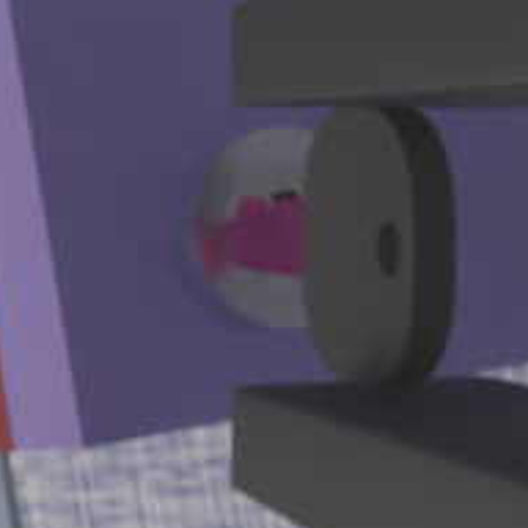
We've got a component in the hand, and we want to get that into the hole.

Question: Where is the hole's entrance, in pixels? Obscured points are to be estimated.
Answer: [290, 226]
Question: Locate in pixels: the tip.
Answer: [234, 230]
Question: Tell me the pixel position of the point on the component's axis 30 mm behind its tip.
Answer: [378, 245]
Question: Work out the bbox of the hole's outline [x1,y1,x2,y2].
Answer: [270, 189, 309, 264]
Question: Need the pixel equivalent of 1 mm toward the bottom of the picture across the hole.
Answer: 11.3
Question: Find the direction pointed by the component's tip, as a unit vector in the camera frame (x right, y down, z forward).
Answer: [-0.33, 0.00, 0.94]
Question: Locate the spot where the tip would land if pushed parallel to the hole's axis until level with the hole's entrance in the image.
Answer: [228, 232]
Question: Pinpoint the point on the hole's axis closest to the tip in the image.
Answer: [297, 224]
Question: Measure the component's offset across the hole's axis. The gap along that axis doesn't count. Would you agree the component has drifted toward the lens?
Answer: Yes
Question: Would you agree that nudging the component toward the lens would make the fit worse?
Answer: Yes
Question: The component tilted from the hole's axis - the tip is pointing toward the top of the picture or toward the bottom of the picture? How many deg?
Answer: Up, 8.2°
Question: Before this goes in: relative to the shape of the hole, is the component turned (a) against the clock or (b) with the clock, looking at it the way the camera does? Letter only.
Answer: b
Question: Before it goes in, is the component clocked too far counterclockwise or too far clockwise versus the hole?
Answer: clockwise
